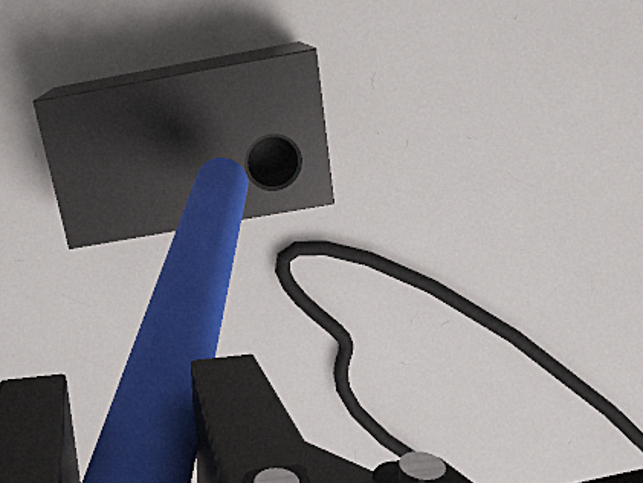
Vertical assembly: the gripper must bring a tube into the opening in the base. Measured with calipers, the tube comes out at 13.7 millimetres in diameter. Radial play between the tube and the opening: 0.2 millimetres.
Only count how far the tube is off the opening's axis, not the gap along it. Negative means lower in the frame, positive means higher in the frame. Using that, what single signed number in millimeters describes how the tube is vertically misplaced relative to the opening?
-1.9 mm

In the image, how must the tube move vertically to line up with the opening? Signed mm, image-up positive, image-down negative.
+1.9 mm

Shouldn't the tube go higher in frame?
Yes

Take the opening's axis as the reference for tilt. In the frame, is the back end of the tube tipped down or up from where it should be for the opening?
down

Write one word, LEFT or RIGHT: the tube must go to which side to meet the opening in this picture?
RIGHT

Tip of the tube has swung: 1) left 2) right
2
